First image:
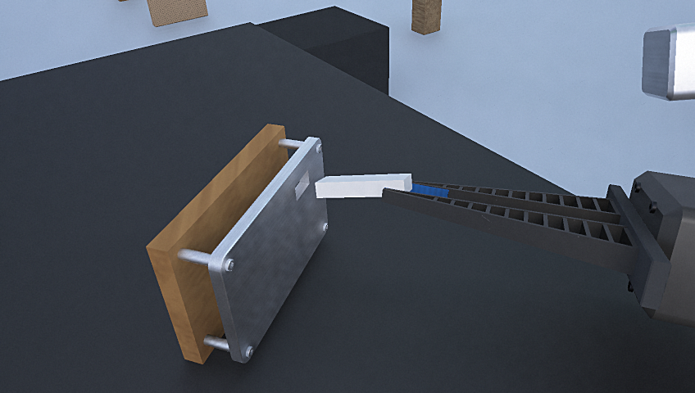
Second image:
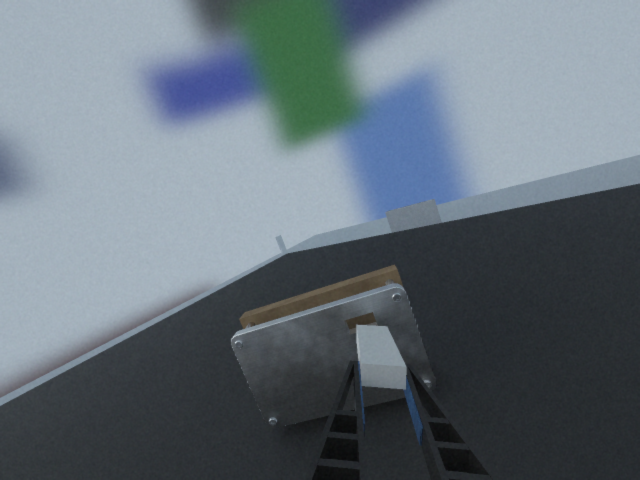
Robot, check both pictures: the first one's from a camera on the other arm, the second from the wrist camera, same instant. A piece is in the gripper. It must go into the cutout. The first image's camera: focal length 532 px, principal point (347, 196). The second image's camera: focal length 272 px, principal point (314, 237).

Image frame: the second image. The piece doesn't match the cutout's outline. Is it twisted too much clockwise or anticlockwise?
clockwise
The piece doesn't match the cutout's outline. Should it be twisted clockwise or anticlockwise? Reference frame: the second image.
anticlockwise
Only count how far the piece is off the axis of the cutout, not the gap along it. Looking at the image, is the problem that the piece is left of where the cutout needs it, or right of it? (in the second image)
It's right of it.
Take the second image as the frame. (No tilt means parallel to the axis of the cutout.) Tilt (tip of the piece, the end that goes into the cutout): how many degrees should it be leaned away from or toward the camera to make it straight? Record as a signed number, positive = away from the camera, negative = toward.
-10.9°
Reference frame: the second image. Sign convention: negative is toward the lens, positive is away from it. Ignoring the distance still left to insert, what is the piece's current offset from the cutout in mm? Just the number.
1.4
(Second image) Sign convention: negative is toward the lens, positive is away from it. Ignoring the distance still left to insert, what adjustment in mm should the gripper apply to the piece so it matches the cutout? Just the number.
-1.4
